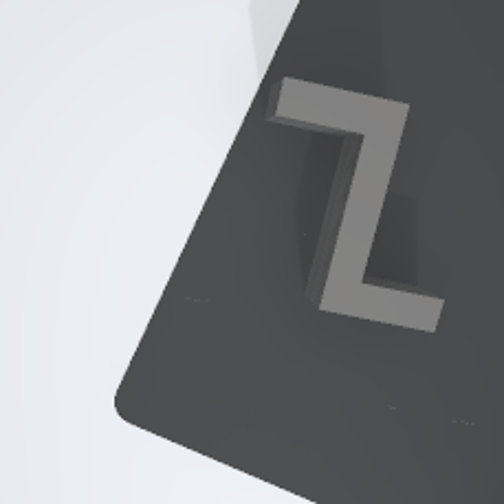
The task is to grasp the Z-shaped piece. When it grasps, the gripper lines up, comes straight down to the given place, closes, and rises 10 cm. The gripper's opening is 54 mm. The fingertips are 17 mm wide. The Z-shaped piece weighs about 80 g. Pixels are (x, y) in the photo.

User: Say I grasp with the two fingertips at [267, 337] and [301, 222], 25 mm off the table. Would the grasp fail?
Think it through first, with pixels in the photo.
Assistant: Way in: clear.
Between the pads: nothing. They close 7 mm to the side of it.
Answer: Yes
